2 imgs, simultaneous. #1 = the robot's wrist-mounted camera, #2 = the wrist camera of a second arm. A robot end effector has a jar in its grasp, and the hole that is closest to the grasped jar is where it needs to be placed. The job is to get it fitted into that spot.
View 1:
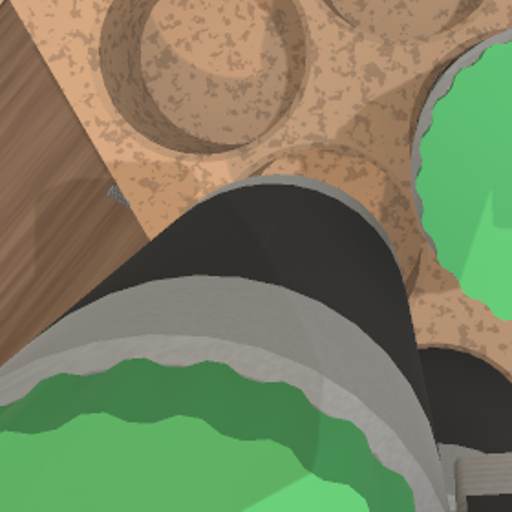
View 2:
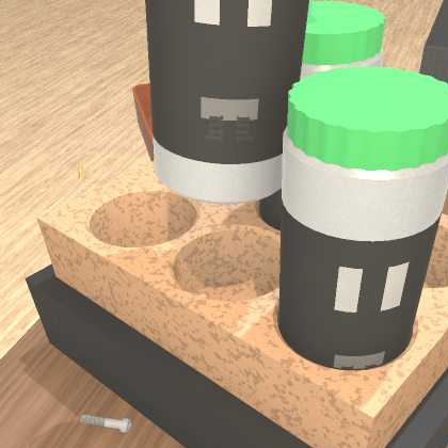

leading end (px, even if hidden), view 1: (278,298)
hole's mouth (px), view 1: (317,252)
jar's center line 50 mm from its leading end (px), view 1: (250,377)
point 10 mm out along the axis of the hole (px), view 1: (312,260)
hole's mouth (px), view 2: (232,259)
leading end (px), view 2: (222,173)
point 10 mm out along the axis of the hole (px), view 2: (231,242)
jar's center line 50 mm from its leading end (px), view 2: (226,49)
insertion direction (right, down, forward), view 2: [0.01, 0.73, 0.68]
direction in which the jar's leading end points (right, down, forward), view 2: [-0.07, 0.75, 0.66]
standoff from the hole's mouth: 47 mm
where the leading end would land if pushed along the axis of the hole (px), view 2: (227,260)
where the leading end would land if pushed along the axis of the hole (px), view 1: (308,253)

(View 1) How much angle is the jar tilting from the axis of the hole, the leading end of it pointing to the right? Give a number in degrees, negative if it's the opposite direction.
-5

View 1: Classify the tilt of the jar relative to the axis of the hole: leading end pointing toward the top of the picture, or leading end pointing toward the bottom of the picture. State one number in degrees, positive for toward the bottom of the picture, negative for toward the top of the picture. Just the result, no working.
0

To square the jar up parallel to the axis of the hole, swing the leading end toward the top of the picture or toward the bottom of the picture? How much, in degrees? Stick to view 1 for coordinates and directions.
0°

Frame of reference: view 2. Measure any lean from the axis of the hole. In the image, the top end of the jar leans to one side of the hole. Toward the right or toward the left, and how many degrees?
Toward the right, 5°

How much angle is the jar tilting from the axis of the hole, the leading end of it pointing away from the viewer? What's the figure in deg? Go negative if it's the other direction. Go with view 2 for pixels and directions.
-1
